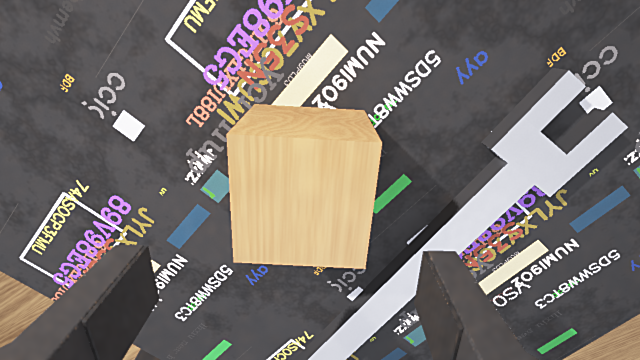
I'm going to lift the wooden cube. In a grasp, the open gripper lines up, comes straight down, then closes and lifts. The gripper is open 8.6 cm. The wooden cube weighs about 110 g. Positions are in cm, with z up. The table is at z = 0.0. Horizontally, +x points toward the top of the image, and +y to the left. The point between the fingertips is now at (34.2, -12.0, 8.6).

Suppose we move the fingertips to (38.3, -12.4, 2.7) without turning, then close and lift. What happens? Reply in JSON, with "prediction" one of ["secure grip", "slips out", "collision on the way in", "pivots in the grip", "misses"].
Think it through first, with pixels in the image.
Open fingertips: (206, 110) and (402, 114)
Their height above the table: 2.7 cm
Way in: clear.
The fingers overlap it by 2.9 cm from their tips.
Width at the pads: 5.6 cm
Once gripped, the pads press on it head-on.
Weight: about 110 g
Center of mass: (305, 179), 2.7 cm horizontally from the middle of where it's gripped
The pads can hold that.
Answer: {"prediction": "secure grip"}

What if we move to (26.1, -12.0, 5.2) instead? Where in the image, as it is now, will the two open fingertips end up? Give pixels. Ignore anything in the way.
(215, 356) and (382, 359)

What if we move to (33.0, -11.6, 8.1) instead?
(158, 290) and (401, 295)

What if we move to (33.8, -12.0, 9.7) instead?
(142, 306) and (425, 311)

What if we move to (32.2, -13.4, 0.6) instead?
(250, 210) and (402, 212)

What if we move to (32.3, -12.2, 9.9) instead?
(155, 349) and (429, 354)

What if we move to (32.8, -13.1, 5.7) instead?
(218, 255) and (422, 259)

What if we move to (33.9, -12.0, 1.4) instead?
(218, 187) and (381, 190)
